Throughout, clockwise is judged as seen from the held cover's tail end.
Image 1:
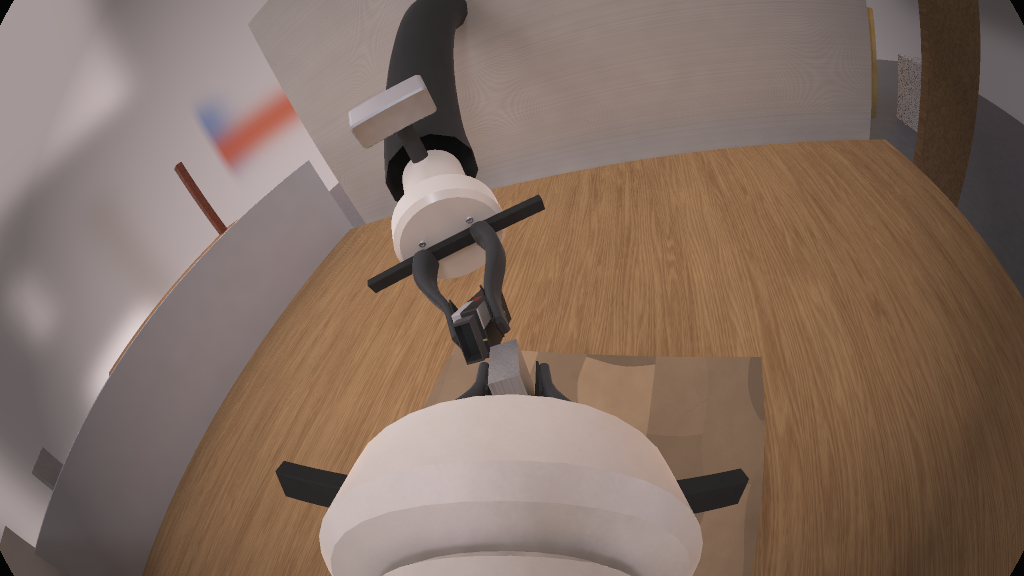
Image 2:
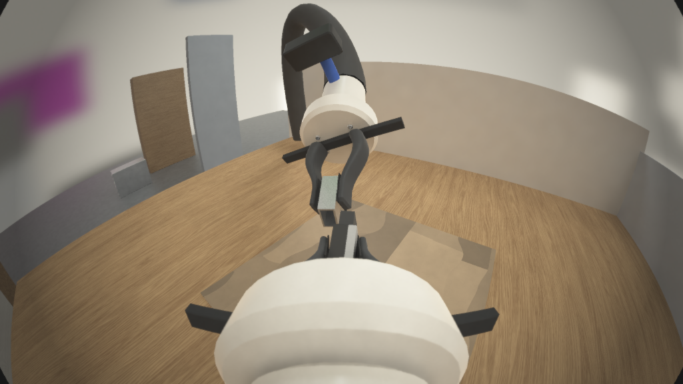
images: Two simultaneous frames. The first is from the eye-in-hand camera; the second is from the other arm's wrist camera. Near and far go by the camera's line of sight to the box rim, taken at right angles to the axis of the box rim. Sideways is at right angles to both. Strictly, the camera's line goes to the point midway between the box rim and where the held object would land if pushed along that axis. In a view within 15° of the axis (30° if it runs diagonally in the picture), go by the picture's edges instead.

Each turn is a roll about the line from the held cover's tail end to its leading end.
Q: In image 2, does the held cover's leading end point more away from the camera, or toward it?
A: toward
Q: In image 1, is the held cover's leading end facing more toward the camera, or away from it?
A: away
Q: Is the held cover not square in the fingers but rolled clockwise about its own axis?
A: no
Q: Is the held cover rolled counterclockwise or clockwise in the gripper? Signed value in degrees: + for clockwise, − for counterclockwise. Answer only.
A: -20
